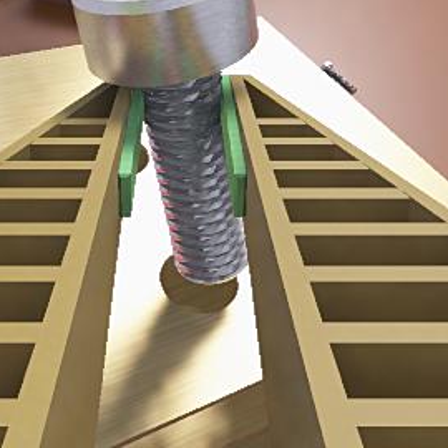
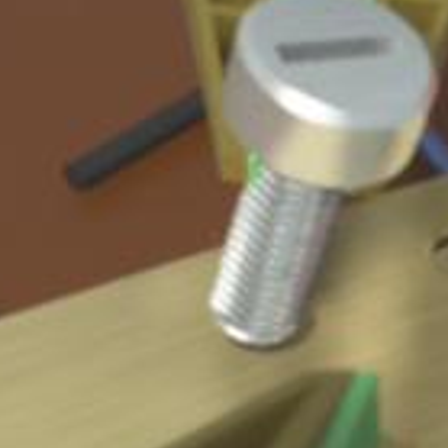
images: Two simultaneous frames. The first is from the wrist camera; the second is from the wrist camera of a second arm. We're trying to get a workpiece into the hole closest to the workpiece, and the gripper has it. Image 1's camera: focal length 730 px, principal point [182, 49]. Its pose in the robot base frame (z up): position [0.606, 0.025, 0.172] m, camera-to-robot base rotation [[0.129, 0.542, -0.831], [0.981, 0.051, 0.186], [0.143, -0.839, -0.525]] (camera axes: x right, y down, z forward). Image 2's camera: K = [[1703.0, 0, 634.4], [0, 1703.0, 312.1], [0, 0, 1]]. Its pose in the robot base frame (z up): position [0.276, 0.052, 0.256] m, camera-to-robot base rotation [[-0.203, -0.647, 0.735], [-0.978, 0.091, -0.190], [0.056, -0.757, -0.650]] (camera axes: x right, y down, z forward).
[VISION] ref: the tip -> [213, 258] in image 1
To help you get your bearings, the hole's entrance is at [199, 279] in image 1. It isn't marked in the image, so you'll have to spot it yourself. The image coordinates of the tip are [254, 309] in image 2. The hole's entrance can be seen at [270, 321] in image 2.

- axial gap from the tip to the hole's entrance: 4.3 mm
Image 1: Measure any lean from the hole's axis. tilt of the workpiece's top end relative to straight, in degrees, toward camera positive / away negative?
-4°
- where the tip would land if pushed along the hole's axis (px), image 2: [256, 328]
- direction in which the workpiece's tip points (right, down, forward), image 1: [0.17, 0.90, 0.41]
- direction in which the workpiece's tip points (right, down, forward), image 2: [-0.37, 0.63, 0.69]
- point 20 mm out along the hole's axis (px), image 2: [260, 232]
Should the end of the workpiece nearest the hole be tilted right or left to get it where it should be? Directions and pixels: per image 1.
left
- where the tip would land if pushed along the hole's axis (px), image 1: [210, 273]
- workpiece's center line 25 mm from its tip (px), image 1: [193, 154]
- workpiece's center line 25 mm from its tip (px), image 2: [286, 213]
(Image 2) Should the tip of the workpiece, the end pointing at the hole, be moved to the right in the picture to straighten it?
Yes
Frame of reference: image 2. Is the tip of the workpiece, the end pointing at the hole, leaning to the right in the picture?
No
